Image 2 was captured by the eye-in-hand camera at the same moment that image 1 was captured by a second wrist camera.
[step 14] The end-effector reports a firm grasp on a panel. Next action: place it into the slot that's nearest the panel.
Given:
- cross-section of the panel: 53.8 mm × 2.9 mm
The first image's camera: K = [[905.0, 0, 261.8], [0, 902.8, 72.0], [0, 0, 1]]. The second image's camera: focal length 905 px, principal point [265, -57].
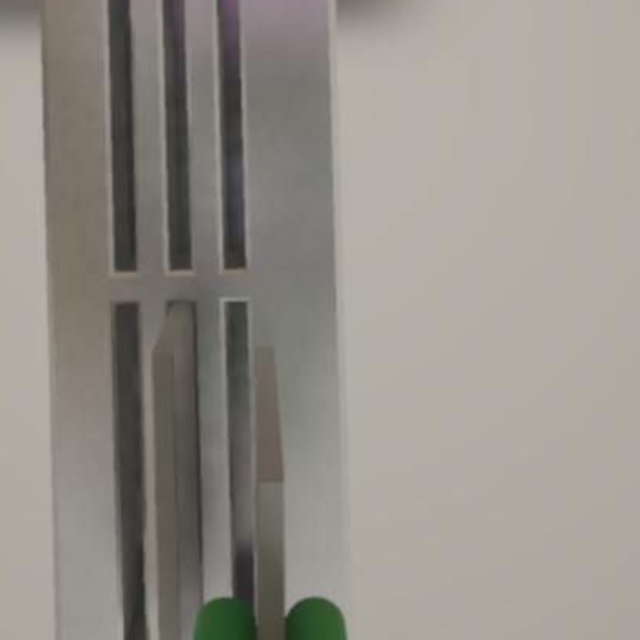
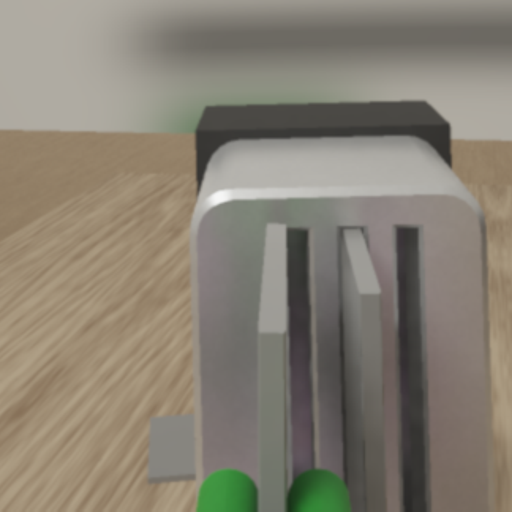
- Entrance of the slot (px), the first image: [240, 475]
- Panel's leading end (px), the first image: [265, 526]
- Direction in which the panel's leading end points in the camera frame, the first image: [-0.01, -0.02, 1.00]
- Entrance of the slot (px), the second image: [302, 405]
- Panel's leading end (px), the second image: [277, 407]
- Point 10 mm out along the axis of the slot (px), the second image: [304, 439]
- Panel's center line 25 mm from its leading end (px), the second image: [275, 504]
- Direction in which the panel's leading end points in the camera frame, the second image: [0.02, 0.04, 1.00]
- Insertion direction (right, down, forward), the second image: [0.01, 0.01, 1.00]
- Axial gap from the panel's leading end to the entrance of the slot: 8.5 mm
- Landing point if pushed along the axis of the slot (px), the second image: [277, 380]
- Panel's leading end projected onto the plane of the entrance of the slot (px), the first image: [265, 499]
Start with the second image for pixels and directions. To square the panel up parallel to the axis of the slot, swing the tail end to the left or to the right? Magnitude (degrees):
Right, 1°
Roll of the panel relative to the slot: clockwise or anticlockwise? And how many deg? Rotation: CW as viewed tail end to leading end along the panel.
Clockwise, 1°
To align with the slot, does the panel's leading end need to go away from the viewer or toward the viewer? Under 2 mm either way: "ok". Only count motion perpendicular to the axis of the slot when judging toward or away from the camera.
Away
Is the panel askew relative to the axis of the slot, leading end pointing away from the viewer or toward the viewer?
Away
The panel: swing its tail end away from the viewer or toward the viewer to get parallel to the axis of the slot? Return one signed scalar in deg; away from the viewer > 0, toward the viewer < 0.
2
